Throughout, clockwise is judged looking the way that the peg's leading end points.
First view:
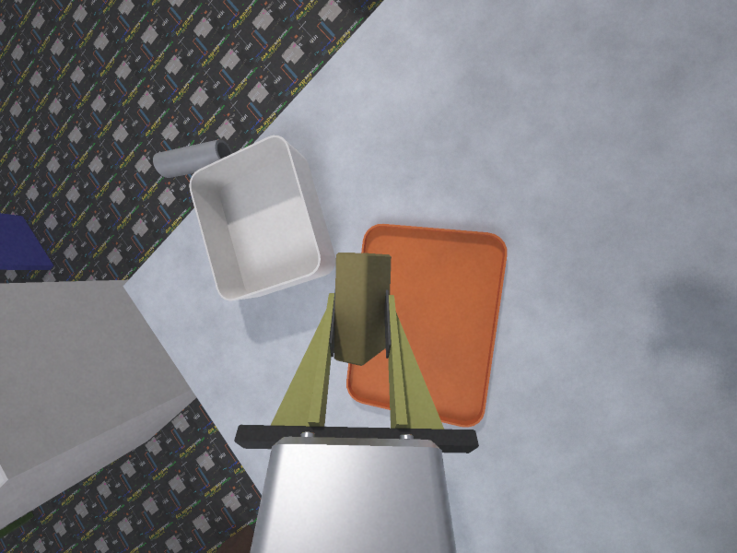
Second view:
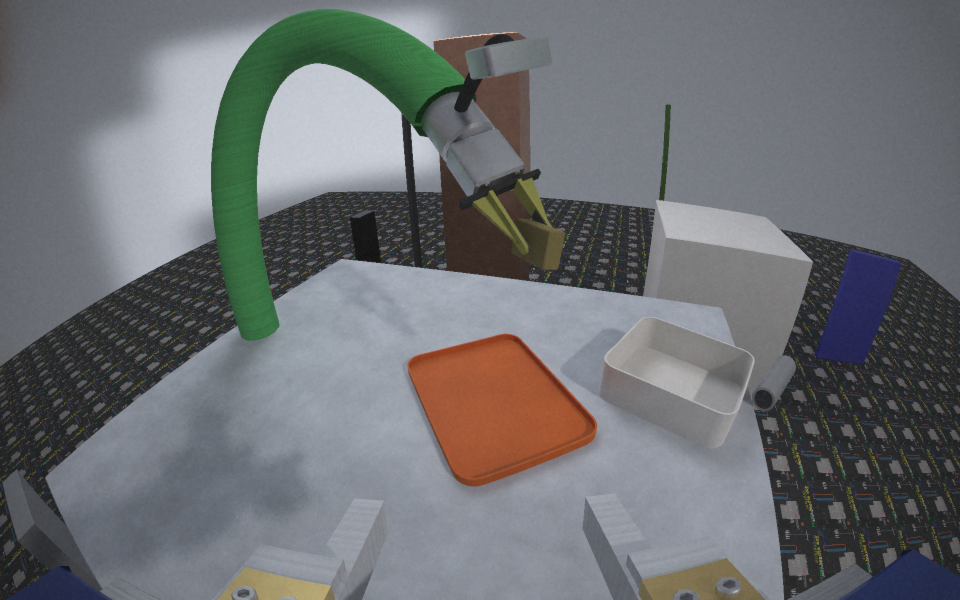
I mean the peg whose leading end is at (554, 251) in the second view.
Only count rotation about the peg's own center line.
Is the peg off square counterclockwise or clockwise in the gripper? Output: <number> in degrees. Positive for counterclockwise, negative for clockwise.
26
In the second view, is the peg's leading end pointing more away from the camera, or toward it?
Toward
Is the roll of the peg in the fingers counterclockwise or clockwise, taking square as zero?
Counterclockwise
